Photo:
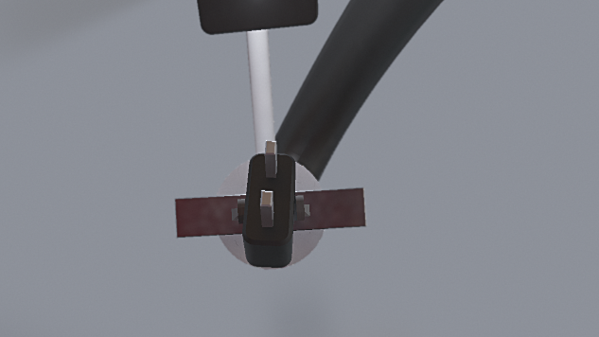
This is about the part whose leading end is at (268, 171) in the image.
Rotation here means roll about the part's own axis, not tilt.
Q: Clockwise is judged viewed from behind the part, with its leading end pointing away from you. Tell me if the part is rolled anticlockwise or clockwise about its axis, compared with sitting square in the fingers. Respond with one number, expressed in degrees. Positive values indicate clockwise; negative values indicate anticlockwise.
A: -7
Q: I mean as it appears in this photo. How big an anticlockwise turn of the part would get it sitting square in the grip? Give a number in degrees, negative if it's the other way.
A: 7
